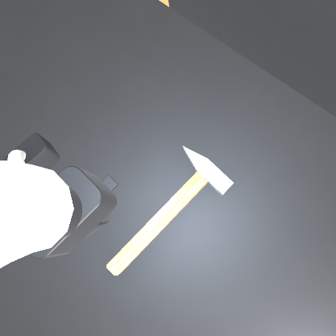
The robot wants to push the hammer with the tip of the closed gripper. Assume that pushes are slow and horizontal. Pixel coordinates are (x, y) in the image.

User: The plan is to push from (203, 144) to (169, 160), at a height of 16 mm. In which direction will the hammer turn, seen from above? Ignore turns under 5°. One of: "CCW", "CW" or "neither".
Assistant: CCW
